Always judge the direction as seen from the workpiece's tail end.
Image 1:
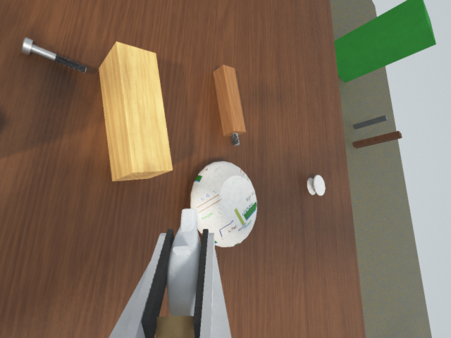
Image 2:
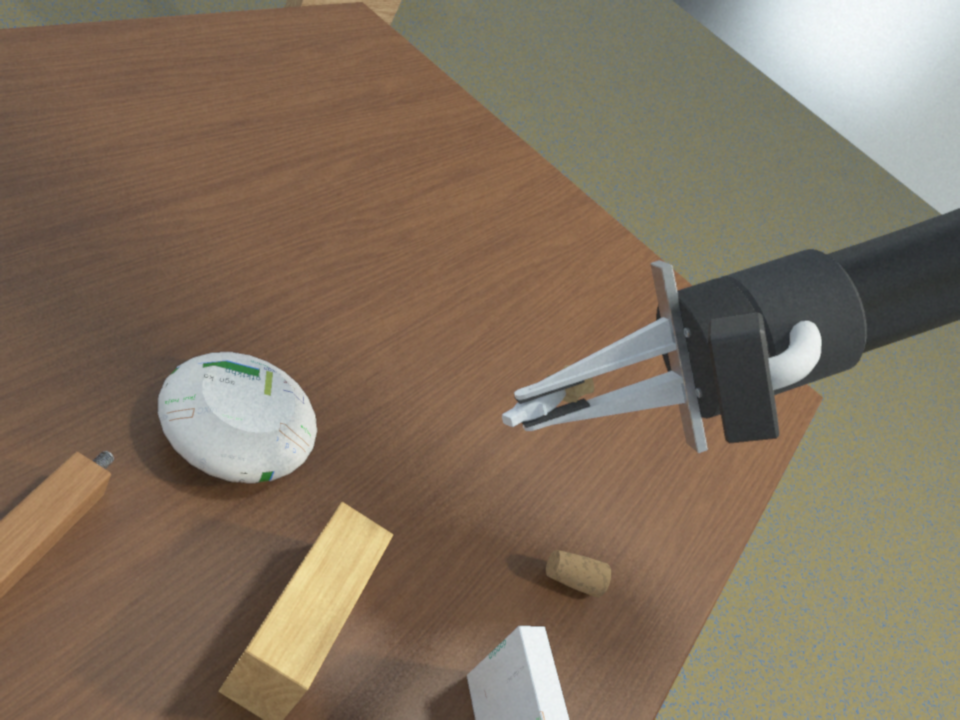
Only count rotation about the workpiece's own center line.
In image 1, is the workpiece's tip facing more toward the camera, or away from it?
away
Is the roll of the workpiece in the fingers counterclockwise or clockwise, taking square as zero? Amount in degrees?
5.5° counterclockwise
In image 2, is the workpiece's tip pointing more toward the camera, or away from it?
toward
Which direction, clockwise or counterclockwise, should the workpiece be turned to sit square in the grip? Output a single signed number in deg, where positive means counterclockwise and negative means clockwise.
-5.5
